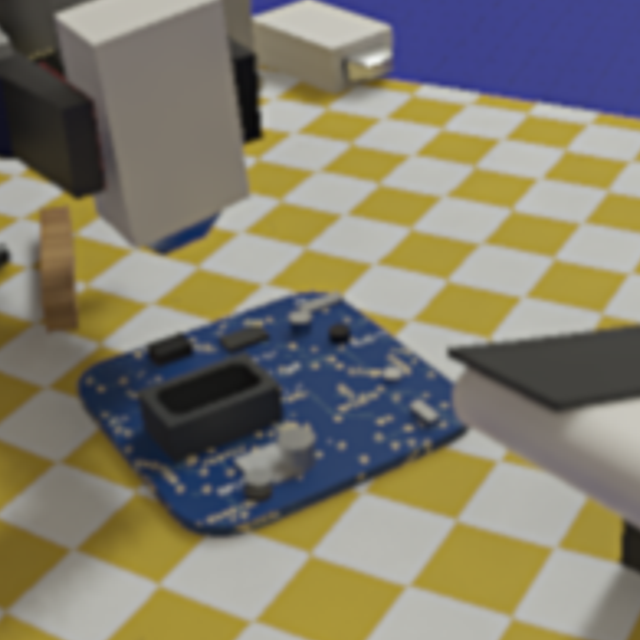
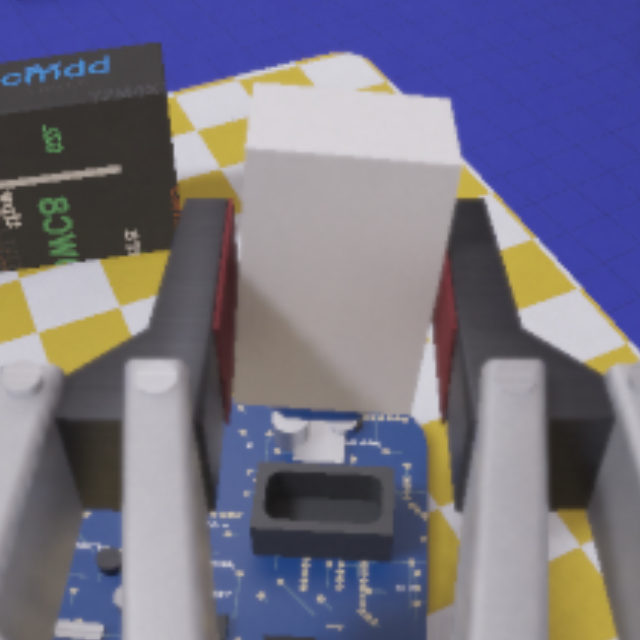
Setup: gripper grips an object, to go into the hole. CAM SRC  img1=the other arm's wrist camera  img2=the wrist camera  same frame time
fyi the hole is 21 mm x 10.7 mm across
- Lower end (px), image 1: [179, 241]
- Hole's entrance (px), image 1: [208, 388]
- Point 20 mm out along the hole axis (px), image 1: [197, 303]
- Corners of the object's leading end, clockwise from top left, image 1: [149, 246], [197, 224], [210, 235], [161, 257]
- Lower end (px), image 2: [317, 409]
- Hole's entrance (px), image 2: [323, 497]
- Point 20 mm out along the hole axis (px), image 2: [322, 426]
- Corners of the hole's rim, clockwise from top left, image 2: [267, 470], [383, 475], [382, 524], [262, 518]
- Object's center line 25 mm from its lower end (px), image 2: [333, 281]
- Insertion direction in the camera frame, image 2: [0.00, 0.74, 0.68]
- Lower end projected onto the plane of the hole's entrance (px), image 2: [319, 523]
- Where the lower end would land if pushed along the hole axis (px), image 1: [197, 374]
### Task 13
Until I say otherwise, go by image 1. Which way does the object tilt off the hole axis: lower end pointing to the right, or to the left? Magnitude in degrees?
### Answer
3° right
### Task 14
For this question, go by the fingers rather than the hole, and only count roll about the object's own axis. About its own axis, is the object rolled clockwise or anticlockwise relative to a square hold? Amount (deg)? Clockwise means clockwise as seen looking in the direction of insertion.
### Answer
0°
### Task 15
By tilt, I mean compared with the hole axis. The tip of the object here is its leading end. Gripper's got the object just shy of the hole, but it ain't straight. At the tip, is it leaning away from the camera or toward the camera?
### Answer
Away
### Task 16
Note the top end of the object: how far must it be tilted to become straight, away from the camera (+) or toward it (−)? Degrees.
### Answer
6°
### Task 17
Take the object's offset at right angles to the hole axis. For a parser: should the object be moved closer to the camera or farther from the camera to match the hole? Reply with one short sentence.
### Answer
It should be moved closer to the camera.
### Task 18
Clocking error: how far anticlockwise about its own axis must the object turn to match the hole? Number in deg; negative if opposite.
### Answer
-3
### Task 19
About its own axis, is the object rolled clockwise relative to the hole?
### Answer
No
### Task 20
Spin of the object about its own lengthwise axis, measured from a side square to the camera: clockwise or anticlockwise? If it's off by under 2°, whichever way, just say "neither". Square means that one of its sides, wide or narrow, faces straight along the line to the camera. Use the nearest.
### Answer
Anticlockwise
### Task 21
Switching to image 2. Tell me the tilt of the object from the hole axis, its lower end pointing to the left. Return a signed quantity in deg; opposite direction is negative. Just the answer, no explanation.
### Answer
6
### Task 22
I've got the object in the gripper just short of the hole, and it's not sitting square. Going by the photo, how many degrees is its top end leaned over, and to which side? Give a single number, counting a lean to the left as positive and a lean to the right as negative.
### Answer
-6°
